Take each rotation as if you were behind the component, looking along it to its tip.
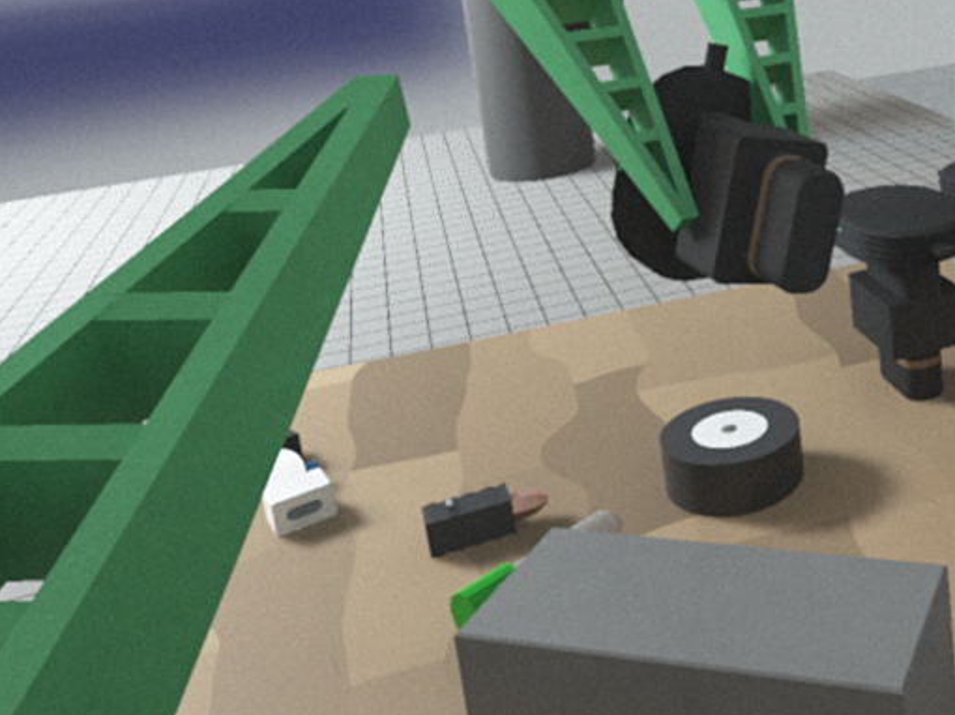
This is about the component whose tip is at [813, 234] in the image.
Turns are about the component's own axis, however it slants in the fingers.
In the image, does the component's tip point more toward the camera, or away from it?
toward
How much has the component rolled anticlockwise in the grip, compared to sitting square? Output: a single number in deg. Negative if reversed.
15
